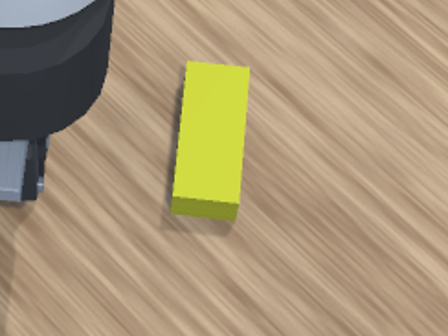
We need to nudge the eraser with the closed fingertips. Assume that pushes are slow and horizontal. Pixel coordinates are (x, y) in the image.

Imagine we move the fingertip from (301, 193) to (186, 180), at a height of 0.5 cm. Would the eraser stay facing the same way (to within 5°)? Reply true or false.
false
